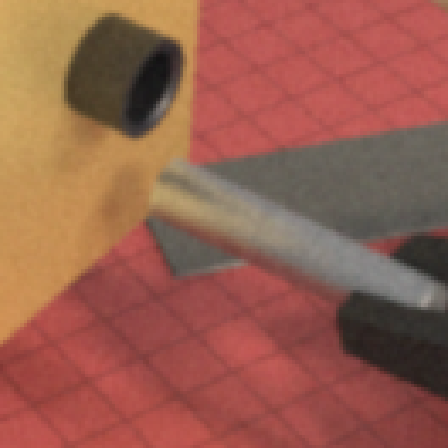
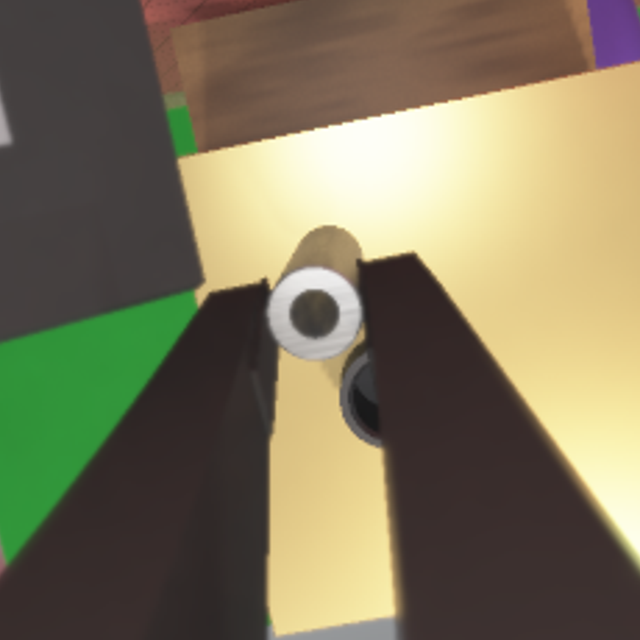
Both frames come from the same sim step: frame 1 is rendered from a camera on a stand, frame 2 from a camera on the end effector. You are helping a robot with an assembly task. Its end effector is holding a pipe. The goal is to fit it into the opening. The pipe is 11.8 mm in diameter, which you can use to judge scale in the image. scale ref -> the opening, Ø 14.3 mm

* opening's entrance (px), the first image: (153, 89)
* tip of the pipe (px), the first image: (167, 187)
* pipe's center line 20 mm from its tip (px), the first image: (259, 232)
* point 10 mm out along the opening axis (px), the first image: (200, 111)
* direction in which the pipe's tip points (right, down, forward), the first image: [-0.79, -0.35, 0.51]
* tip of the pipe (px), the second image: (329, 259)
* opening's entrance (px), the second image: (393, 398)
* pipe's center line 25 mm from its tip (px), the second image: (323, 279)
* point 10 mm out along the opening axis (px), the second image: (395, 413)
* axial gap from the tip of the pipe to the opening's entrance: 0.1 mm
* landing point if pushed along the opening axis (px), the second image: (329, 259)
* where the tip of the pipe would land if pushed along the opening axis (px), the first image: (166, 187)
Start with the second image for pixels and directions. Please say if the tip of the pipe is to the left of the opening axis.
yes
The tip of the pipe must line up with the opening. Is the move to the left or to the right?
right
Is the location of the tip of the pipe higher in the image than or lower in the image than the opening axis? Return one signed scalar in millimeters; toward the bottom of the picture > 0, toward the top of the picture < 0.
-24.7
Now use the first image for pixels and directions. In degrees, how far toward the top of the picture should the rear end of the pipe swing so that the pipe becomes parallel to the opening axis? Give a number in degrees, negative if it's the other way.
0
